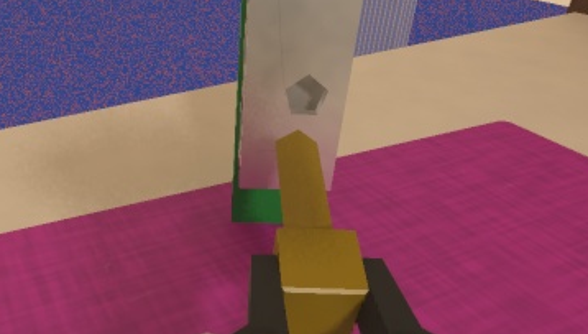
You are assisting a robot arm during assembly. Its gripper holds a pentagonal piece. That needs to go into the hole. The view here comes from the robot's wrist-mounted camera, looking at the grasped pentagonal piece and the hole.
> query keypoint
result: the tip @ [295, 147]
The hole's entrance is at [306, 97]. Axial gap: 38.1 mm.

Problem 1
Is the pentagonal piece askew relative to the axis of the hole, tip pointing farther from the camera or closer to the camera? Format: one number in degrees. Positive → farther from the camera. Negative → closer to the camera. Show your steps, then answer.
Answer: If it were straight, the pentagonal piece would be seen about 27° from end-on
It's seen about 37° from end-on
Its back end leans 37 - 27 = 10° farther from the camera, so its tip points closer to the camera
=> -10
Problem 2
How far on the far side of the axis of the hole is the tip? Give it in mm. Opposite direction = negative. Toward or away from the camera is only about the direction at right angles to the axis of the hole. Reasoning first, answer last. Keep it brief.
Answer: Tip at [295, 147], hole at [306, 97]
Gap along the axis ≈ 38.1 mm
Pushed straight in, it lands at [286, 110]
Its miss has a component of 6.8 px farther from the camera
Scale that way ≈ 2.09 px/mm
Offset = 6.8 / 2.09 = 3.3 mm
=> 3.3
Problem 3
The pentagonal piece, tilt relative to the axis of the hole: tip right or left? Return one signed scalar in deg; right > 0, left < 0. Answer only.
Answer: 4
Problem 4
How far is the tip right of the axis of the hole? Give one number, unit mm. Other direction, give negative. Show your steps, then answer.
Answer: Tip at [295, 147], hole at [306, 97]
Gap along the axis ≈ 38.1 mm
Pushed straight in, it lands at [286, 110]
Its miss has a component of 22.8 px left
Scale that way ≈ 2.25 px/mm
Offset = 22.8 / 2.25 = 10.1 mm
=> -10.1
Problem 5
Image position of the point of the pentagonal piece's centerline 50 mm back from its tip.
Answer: [307, 238]
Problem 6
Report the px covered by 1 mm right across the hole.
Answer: 2.3
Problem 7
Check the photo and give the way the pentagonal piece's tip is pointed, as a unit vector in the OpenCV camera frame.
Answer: [0.01, -0.73, 0.68]
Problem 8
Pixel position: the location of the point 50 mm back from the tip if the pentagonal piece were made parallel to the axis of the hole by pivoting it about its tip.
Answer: [311, 215]
